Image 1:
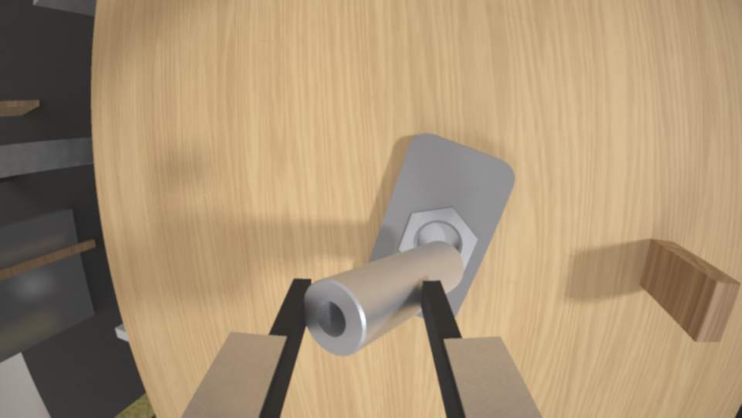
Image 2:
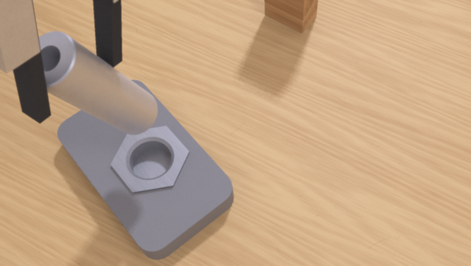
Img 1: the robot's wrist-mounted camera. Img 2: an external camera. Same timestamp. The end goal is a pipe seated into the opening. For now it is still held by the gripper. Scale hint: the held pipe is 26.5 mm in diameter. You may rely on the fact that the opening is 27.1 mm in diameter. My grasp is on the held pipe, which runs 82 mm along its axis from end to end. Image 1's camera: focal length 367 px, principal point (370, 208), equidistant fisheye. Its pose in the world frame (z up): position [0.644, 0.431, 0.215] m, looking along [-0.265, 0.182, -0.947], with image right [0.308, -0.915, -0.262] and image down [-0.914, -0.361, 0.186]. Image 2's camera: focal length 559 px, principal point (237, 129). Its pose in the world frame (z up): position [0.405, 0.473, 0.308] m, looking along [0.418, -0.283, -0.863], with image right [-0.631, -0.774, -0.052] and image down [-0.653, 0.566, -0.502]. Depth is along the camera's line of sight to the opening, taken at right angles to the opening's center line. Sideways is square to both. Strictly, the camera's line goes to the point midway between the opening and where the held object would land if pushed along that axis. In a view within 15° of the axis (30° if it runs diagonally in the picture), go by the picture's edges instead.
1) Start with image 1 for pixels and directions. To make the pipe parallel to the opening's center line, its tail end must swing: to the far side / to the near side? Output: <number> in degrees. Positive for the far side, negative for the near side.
1
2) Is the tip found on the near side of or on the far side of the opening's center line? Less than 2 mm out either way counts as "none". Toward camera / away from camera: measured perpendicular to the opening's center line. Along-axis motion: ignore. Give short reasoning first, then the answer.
Image 1: tip at (439, 266), opening at (437, 244)
Image 2: tip at (136, 112), opening at (149, 157)
Let g be the gap along the axis, d the offset away from image 1's camera, and s the offset to the right in image 1
s ≈ 4.3 mm
In image 1 it looks 10.4 mm out along the axis: 0.29 g + 0.96 d - 0.03 s = 10.4
In image 2 it looks 26.9 mm out along the axis: 0.5 g - 0.81 d + 0.32 s = 26.9
Solving: g = 46.2 mm, d = -3.0 mm
Answer: Near side
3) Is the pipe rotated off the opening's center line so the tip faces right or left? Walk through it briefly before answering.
Tip at (439, 266)
50 mm back along its center line: (385, 293)
If it were straight, that would be at (427, 310)
The difference has a component of 45.2 px left
At about 2.62 px/mm, that's 45.2 / 2.62 = 17.3 mm
Its tail end leans asin(17.3 / 50) = 20° that way, so its tip points right
Answer: Right
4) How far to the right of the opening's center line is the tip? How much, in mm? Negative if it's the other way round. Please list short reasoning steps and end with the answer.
Tip at (439, 266), opening at (437, 244)
Gap along the axis ≈ 46.4 mm
Pushed straight in, it lands at (445, 241)
Its miss has a component of 6.8 px right
Scale that way ≈ 1.59 px/mm
Offset = 6.8 / 1.59 = 4.3 mm
Answer: 4.3
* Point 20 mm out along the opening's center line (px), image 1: (434, 254)
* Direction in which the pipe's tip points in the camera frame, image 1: [0.57, -0.07, 0.82]
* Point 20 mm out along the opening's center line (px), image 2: (143, 142)
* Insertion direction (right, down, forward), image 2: [0.05, 0.50, 0.86]
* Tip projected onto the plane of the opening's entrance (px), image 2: (151, 150)
